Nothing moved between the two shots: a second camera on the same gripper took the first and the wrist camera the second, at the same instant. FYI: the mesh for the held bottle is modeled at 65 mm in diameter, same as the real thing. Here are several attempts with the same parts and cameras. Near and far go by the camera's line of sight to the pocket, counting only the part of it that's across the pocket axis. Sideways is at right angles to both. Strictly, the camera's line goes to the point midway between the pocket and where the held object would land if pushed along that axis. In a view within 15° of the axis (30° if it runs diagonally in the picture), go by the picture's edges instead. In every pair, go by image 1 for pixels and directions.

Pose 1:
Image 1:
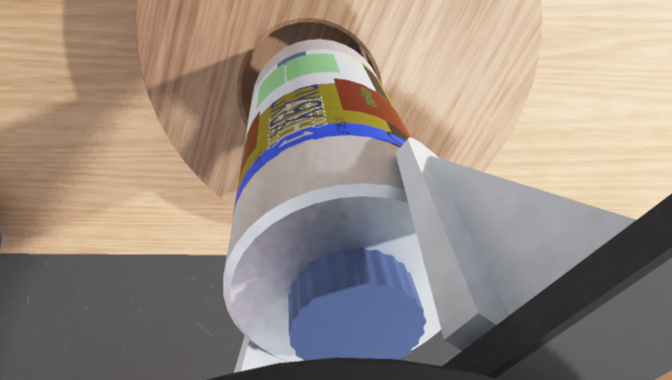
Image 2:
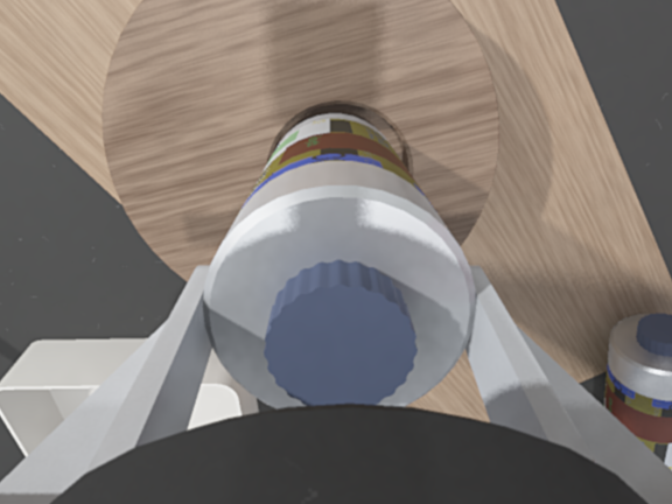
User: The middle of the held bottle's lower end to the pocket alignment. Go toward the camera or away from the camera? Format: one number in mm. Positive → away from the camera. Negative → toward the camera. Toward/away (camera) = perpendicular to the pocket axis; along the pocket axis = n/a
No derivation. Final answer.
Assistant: 1.0
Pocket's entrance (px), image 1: (310, 99)
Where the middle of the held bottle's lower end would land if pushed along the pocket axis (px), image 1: (318, 98)
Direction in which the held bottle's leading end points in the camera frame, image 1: [-0.10, -0.60, 0.79]

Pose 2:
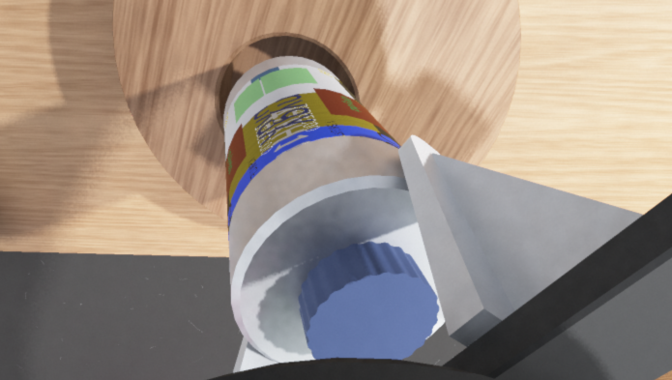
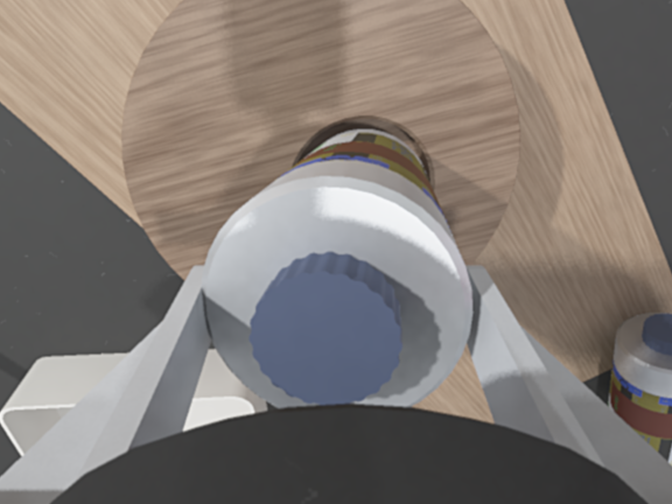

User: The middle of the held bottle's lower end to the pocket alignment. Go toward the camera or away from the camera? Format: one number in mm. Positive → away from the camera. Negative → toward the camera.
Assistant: -0.1
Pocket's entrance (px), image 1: (287, 111)
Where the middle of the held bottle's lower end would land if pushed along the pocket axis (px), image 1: (292, 113)
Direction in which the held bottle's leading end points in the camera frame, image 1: [-0.23, -0.54, 0.81]

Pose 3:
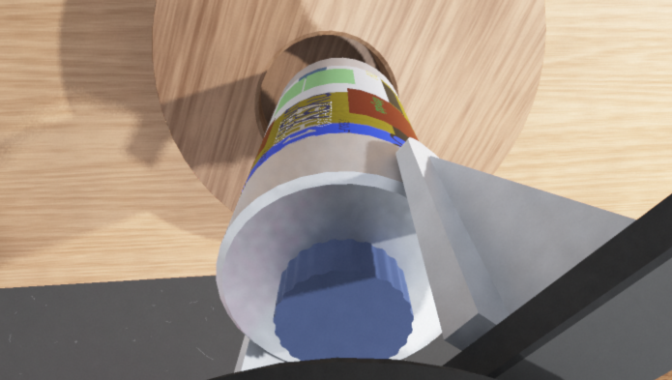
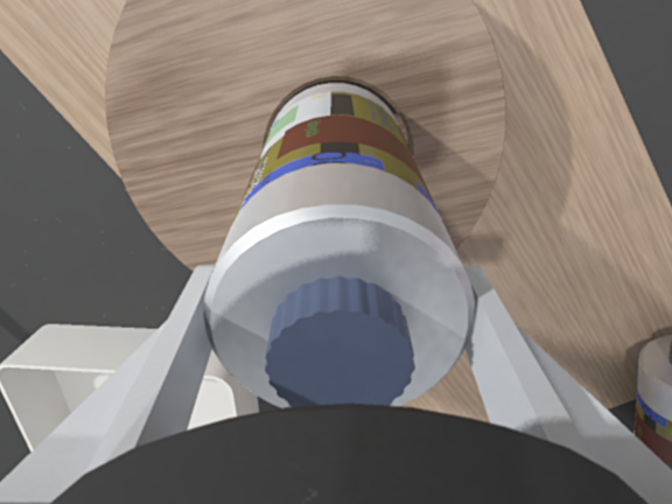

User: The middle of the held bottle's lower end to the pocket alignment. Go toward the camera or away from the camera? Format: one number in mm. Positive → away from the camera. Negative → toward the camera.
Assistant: -4.9
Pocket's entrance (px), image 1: (328, 110)
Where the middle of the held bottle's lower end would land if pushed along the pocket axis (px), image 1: (336, 116)
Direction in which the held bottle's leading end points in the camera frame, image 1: [0.00, -0.54, 0.84]
